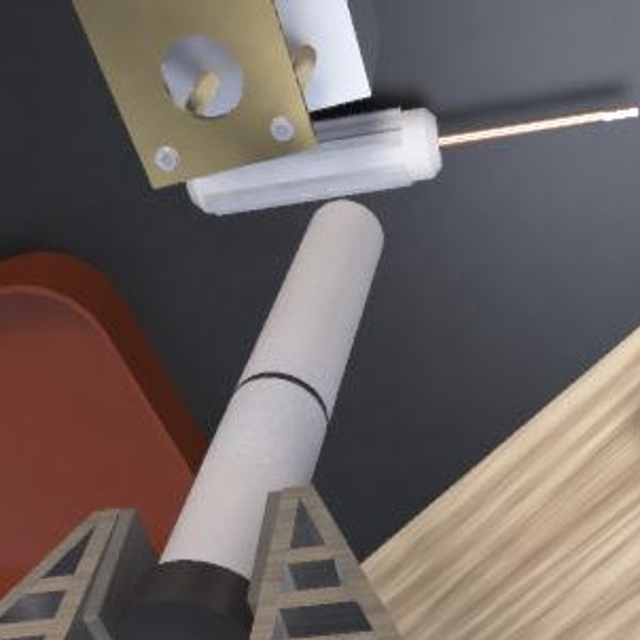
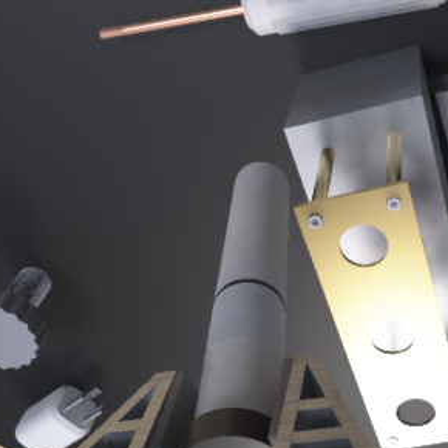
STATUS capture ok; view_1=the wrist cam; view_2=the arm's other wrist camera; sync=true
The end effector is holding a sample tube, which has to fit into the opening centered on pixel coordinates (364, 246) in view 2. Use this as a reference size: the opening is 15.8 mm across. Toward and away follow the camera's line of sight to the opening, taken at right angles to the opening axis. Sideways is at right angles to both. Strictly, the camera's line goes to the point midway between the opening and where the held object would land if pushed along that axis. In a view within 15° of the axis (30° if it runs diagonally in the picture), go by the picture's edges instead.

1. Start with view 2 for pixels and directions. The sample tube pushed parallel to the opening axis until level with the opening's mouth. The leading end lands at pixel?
(268, 168)
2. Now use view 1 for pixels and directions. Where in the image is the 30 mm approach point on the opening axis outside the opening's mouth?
(171, 134)
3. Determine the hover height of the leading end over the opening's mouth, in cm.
1.18 cm
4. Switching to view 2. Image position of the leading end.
(262, 186)
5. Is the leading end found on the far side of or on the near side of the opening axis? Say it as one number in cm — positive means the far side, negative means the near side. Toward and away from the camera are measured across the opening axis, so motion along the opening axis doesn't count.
-1.93
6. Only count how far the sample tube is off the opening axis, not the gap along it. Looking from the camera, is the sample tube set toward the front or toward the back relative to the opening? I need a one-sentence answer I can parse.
It is set toward the front.
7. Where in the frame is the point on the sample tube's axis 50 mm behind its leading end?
(252, 280)
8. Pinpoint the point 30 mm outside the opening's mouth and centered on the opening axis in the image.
(359, 300)
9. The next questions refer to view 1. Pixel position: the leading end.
(347, 233)
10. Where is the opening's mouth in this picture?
(202, 78)
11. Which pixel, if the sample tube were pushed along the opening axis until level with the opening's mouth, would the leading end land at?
(350, 209)
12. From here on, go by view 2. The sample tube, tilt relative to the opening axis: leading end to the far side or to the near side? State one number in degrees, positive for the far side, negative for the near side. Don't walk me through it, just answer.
3
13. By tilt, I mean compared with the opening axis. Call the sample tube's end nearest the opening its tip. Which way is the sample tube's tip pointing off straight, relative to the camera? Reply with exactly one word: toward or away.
away
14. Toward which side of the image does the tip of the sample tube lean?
Left
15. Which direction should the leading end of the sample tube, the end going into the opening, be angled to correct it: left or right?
right
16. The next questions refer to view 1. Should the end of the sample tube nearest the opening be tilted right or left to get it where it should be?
left
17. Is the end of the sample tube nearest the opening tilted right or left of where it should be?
right
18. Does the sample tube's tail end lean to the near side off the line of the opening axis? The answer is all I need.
No
